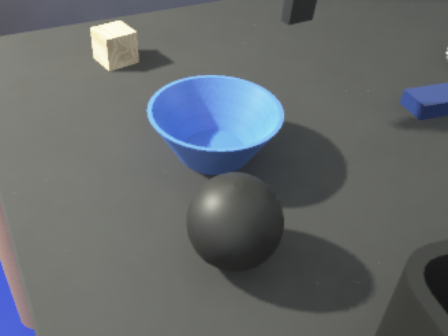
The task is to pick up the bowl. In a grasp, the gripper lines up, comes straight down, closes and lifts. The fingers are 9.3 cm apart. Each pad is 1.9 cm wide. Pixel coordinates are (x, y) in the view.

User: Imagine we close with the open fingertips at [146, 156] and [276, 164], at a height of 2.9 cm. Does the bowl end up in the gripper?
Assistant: No
